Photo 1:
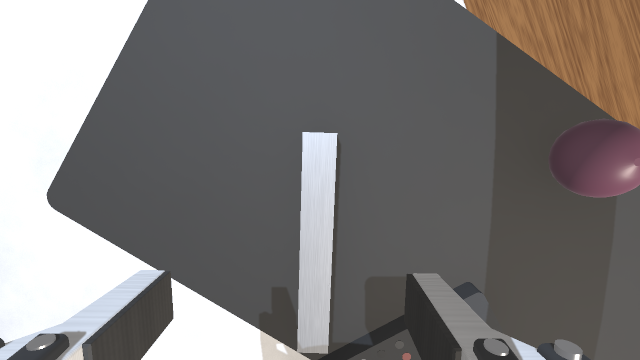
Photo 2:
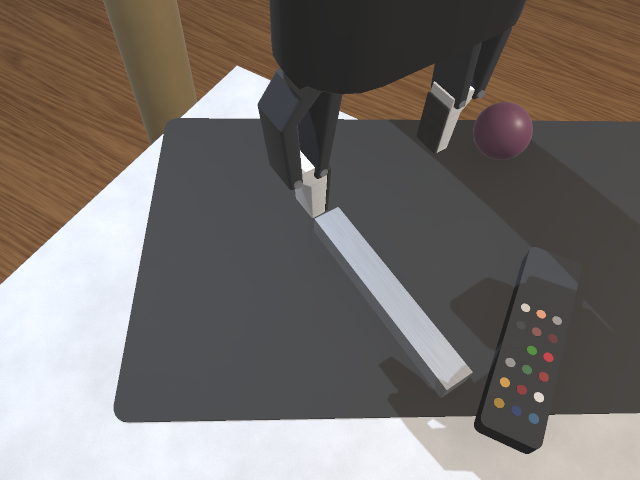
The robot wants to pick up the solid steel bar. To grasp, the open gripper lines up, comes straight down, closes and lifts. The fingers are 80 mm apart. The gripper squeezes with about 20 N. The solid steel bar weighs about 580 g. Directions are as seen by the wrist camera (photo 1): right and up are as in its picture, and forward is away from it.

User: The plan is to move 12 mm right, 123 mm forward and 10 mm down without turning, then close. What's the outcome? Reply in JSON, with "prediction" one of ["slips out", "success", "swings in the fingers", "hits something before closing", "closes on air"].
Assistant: {"prediction": "success"}

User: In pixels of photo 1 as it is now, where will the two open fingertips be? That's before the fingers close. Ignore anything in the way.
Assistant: (269, 245) and (375, 246)

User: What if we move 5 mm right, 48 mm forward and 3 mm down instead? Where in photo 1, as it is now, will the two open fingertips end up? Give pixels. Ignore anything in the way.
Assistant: (228, 264) and (387, 265)

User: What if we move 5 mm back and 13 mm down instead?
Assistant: (164, 340) and (407, 343)
